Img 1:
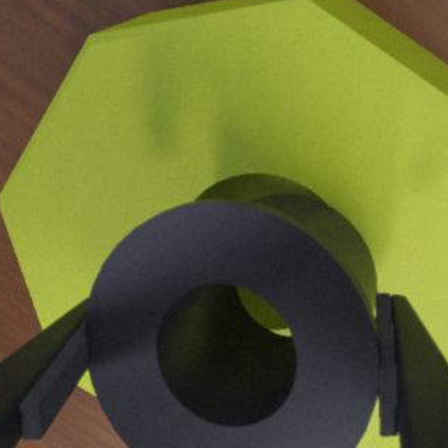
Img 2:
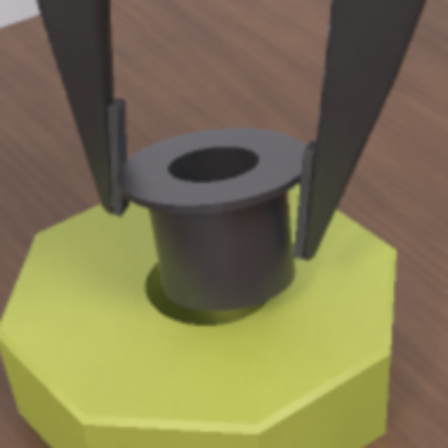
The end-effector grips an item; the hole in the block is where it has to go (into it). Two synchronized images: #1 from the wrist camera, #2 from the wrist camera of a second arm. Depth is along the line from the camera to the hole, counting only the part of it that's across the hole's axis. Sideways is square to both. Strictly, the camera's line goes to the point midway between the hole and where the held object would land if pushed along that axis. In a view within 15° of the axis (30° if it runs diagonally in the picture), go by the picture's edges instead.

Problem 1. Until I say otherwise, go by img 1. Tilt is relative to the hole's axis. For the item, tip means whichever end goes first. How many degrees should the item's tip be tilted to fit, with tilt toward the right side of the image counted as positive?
-10°
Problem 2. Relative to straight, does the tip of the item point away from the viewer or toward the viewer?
away
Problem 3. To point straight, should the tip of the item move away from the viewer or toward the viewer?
toward
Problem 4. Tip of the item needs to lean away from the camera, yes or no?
No
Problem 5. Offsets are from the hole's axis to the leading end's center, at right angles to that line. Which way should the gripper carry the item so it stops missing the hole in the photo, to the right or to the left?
It should carry it to the left.
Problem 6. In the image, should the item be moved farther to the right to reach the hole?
No
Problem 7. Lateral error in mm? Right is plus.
6.4 mm
